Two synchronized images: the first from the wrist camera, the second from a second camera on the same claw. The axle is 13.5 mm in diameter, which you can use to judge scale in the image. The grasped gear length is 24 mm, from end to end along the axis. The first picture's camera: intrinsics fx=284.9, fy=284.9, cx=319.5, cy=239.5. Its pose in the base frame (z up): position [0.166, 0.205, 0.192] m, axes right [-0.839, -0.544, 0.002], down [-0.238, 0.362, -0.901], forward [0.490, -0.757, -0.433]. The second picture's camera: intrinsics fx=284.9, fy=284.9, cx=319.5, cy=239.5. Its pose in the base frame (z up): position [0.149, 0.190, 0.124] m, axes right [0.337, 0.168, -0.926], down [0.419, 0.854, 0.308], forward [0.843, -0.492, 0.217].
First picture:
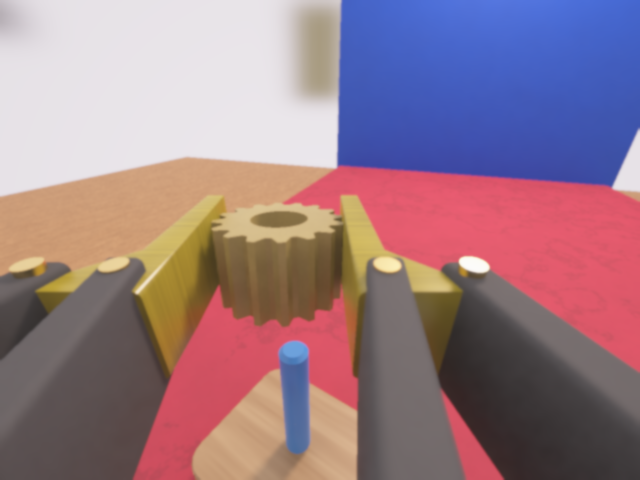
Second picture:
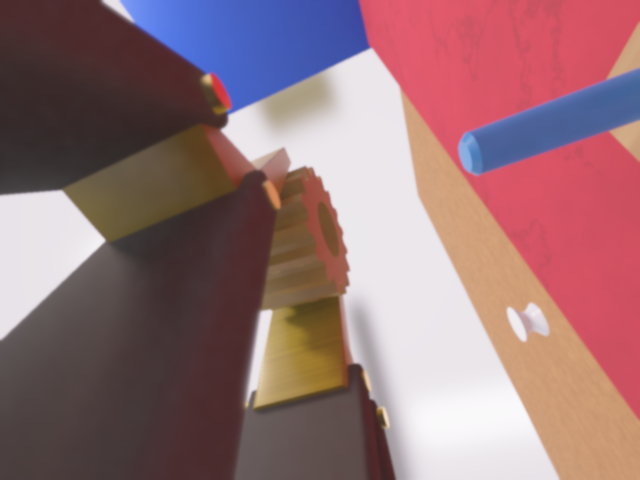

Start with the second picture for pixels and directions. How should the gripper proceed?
Swing the grasped gear's rear end 4.0° toward the camera, pivoting on its leading end. Move the grasped gear 7.0 mm up in the image and 15.7 mm away from the camera. Then slide it straight on.
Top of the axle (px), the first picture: [293, 349]
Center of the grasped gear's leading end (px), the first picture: [282, 289]
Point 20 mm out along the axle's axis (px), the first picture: [291, 313]
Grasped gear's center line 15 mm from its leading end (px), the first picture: [280, 246]
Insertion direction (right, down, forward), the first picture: [0.00, 0.90, 0.43]
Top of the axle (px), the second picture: [465, 156]
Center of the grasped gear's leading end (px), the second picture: [329, 229]
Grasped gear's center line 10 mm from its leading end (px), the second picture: [297, 238]
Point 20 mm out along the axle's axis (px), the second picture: [400, 179]
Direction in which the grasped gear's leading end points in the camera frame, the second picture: [0.92, -0.27, -0.28]
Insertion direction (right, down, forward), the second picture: [0.93, -0.31, -0.22]
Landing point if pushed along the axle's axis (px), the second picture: [492, 173]
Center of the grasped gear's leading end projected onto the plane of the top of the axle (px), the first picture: [288, 383]
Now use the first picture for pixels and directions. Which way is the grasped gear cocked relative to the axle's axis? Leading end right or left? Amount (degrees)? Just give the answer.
0.8° left
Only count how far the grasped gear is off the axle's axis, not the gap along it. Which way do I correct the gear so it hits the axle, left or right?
right
